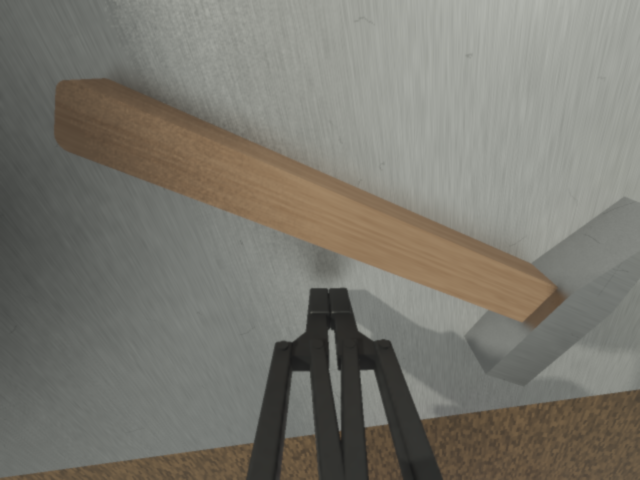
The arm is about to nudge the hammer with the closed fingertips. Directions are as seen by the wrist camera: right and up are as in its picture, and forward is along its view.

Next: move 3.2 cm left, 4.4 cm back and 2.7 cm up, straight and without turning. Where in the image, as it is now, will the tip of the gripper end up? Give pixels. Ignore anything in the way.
[254, 252]

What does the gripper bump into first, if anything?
Nothing
